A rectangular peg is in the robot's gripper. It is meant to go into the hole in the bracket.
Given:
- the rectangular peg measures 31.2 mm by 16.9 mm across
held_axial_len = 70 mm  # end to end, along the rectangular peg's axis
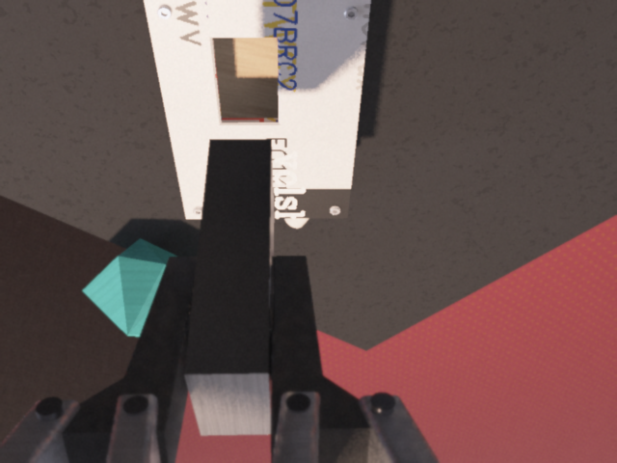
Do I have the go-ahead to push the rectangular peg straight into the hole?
Yes. It's lined up and straight, so guide it straight in.
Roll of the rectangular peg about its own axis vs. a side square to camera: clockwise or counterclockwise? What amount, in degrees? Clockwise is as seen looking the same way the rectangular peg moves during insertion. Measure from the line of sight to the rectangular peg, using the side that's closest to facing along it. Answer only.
counterclockwise, 5°
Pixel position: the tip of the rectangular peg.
(243,179)
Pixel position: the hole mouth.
(247,84)
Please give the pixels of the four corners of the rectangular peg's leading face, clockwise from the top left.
(209,138), (271,138), (274,214), (219,214)
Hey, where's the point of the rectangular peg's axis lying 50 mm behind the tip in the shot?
(235,329)
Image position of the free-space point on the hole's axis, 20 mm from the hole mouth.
(245,124)
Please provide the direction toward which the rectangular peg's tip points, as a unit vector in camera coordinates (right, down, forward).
[-0.03, -0.77, 0.63]
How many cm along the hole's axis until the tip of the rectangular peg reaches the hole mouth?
4.2 cm
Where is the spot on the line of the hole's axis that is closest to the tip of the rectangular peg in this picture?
(242,176)
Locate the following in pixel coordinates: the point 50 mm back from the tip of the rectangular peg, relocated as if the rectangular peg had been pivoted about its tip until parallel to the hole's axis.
(236,329)
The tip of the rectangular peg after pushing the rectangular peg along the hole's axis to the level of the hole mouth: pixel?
(248,86)
